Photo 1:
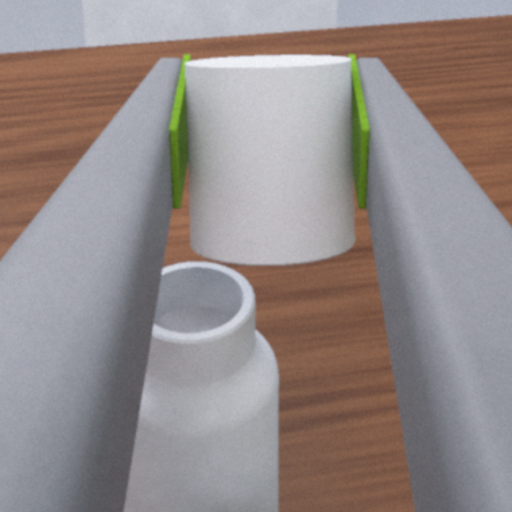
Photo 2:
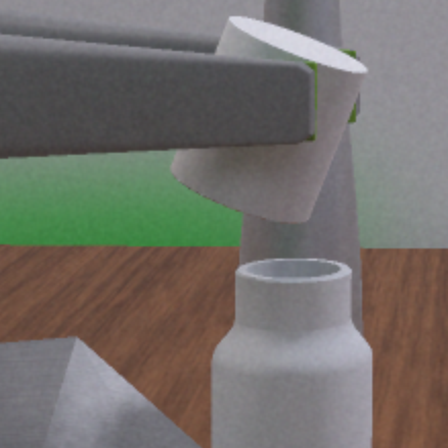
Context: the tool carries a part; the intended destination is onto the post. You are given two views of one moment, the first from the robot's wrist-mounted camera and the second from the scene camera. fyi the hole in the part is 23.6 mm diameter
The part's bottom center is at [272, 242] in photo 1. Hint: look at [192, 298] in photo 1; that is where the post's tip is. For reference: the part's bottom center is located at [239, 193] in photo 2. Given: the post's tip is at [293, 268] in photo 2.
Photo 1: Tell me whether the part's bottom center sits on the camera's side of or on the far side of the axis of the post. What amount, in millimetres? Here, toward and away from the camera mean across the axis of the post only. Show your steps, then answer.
Photo 1: bottom at [272, 242], post at [192, 298]
Photo 2: bottom at [239, 193], post at [293, 268]
Let g be the gap along the axis, d the offset away from photo 1's camera, and s the offset to the right in photo 1
s ≈ 13.6 mm
In photo 1 it looks 7.9 mm out along the axis: 0.78 g + 0.63 d - 0.03 s = 7.9
In photo 2 it looks -9.8 mm across the axis (right is positive): 0.97 d - 0.23 s = -9.8
Solving: g = 16.2 mm, d = -6.9 mm
Answer: 6.9 mm to the camera's side

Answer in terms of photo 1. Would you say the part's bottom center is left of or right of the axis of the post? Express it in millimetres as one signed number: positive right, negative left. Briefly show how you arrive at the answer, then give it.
Bottom at [272, 242], post at [192, 298]
Gap along the axis ≈ 16.2 mm
Pushed straight on, it lands at [272, 322]
Its miss has a component of 79.3 px right
Scale that way ≈ 5.82 px/mm
Offset = 79.3 / 5.82 = 13.6 mm
Answer: 13.6

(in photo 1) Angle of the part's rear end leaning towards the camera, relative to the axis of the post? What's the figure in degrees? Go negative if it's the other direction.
-21
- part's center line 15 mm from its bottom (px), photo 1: [270, 150]
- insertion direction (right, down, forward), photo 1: [0.00, 0.92, 0.40]
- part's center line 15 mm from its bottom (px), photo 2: [269, 118]
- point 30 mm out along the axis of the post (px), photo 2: [294, 111]
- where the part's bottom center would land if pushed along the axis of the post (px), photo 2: [239, 281]

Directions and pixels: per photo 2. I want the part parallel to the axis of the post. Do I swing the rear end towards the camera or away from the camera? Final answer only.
away
